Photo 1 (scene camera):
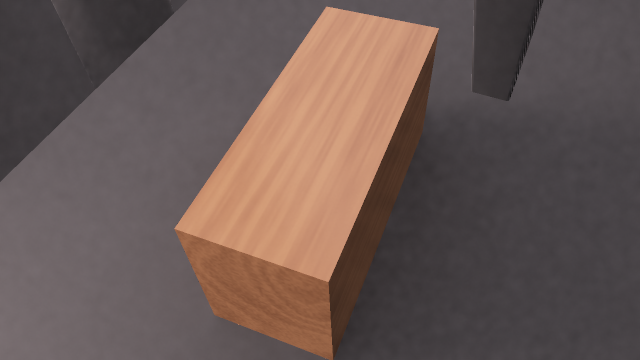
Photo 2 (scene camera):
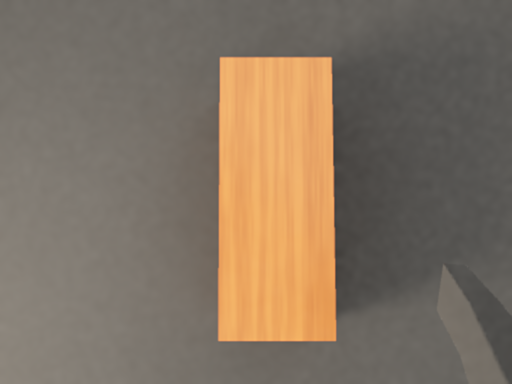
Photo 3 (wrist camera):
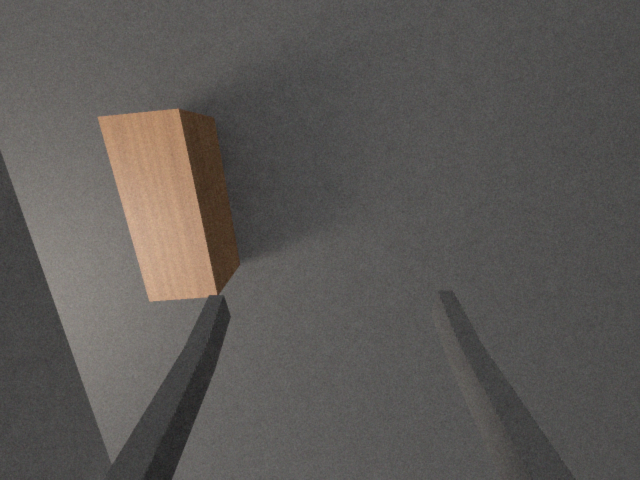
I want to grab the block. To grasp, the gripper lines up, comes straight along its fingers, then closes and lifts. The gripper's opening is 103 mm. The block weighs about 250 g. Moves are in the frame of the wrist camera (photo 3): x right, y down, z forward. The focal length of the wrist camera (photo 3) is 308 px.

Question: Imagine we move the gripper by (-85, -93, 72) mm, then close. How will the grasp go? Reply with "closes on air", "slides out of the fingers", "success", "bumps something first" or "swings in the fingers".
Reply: bumps something first

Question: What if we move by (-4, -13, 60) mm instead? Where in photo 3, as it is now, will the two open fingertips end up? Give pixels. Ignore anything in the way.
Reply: (247, 269) and (396, 266)

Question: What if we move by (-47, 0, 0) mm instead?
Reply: (134, 306) and (339, 302)

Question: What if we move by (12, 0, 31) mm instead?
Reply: (262, 295) and (434, 292)

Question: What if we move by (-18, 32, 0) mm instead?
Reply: (191, 370) and (396, 367)
